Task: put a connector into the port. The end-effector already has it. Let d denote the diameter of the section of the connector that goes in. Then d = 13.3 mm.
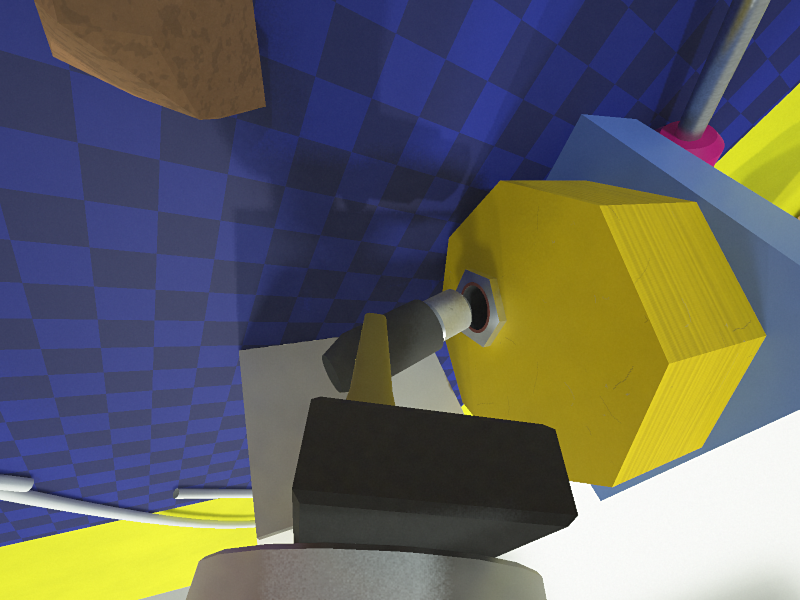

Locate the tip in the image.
(461, 306)

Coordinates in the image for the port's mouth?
(474, 307)

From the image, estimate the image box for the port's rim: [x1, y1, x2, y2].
[461, 285, 487, 329]

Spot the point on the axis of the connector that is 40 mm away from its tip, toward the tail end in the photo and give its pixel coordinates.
(347, 365)

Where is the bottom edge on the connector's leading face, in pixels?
(466, 320)

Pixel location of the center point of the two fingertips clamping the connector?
(369, 340)

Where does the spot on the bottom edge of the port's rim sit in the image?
(477, 329)

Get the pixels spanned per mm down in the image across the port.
3.2

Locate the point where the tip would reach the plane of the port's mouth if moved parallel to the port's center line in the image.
(472, 304)

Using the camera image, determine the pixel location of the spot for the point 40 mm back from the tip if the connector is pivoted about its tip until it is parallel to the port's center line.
(333, 326)

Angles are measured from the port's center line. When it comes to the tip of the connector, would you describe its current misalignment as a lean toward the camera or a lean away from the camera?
Away

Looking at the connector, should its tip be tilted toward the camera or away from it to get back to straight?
toward

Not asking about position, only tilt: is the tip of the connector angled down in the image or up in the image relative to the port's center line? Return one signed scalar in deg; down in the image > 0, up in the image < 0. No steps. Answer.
-16
